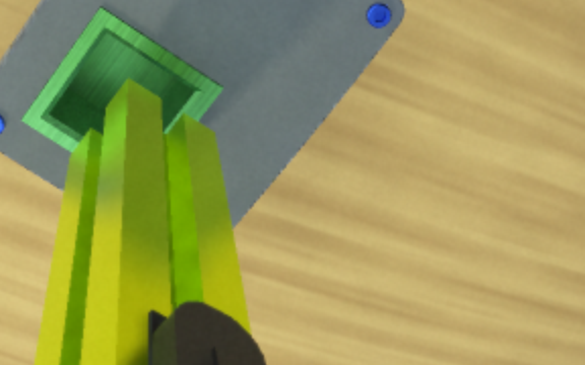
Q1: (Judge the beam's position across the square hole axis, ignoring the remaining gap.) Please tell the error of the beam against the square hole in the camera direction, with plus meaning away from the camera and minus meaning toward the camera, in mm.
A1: +2.6 mm

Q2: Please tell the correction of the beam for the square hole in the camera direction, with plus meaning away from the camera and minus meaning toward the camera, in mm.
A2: -2.6 mm

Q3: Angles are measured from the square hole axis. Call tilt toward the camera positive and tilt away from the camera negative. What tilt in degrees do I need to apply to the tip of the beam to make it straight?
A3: -2°

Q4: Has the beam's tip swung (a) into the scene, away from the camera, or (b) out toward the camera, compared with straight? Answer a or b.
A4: b

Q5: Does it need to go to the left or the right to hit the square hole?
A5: left

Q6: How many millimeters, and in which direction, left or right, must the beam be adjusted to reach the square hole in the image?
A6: 4.9 mm, left
